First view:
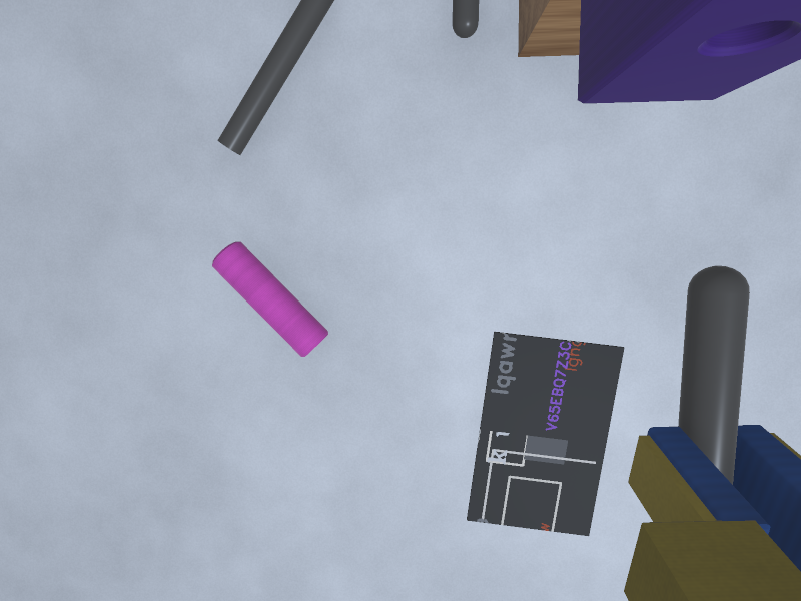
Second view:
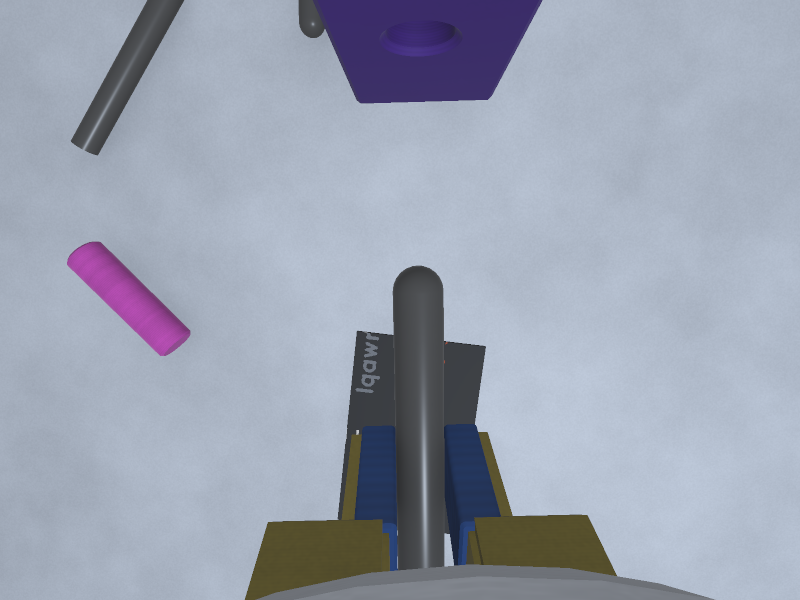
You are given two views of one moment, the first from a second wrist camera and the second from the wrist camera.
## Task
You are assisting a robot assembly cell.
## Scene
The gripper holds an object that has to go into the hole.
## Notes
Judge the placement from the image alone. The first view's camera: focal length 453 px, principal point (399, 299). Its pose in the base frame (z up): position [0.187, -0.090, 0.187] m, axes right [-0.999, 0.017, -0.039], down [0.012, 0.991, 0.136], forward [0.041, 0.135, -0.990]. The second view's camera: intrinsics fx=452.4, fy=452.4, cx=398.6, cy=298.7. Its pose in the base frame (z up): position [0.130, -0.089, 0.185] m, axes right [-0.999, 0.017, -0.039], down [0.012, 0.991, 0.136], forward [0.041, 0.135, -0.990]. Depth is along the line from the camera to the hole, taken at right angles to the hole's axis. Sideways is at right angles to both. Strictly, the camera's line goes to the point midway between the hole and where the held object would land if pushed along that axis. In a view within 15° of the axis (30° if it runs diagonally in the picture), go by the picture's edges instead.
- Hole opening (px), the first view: (746, 40)
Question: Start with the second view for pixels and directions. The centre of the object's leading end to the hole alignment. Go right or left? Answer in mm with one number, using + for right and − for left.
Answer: +1.0
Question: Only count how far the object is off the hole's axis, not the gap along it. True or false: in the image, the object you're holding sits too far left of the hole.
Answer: True
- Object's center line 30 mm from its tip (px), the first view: (707, 418)
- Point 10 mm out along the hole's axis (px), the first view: (742, 100)
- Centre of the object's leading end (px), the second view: (417, 266)
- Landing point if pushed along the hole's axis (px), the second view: (415, 42)
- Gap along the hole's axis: 39.6 mm
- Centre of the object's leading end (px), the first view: (719, 266)
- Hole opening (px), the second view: (420, 40)
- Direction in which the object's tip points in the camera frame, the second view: [-0.02, -0.99, -0.14]
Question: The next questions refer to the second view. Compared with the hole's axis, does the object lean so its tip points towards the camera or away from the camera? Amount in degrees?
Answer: 0°
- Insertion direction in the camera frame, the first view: [-0.02, -0.99, -0.14]
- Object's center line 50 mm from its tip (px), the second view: (420, 510)
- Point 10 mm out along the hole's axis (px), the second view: (421, 100)
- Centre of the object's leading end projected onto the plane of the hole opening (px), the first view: (737, 42)
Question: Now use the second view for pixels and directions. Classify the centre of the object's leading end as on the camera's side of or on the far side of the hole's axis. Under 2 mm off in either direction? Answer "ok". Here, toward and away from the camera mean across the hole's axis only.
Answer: ok
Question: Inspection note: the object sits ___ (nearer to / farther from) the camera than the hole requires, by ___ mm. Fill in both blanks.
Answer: Farther from, 1.1 mm
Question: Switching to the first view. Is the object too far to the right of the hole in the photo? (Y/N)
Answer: N
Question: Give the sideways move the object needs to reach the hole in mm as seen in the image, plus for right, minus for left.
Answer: +1.4 mm
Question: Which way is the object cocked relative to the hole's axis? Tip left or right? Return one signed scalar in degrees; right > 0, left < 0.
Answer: 0
